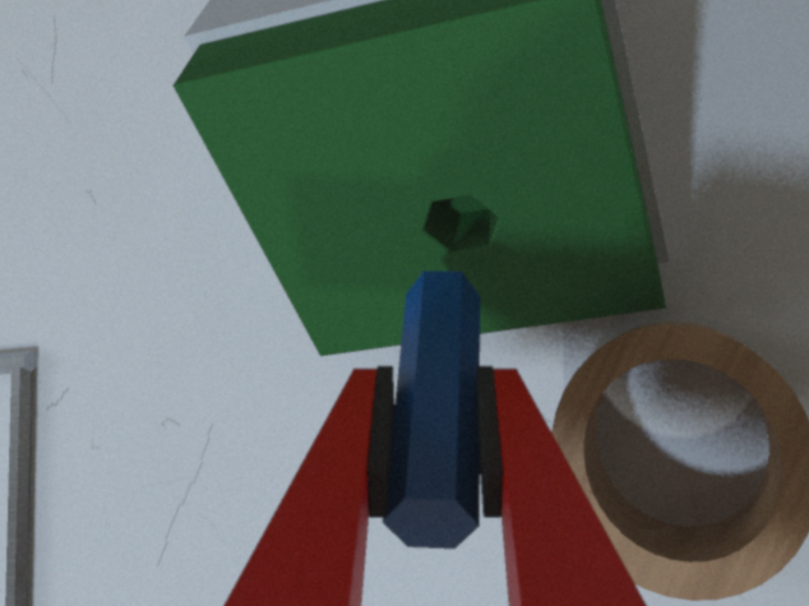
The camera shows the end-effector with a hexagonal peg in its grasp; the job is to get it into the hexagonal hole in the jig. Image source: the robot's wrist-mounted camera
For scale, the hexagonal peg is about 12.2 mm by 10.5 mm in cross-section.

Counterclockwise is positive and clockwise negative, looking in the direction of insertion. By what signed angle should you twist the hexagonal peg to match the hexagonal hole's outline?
+16°

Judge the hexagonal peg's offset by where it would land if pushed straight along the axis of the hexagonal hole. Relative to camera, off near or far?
Far

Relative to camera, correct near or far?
Near

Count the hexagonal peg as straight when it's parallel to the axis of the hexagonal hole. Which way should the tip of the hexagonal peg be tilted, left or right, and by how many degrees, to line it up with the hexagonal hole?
Right, 2 degrees

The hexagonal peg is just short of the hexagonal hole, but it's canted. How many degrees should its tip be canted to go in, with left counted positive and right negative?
-2°

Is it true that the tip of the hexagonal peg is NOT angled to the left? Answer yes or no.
no

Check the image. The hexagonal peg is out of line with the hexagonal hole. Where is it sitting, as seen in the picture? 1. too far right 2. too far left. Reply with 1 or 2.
2
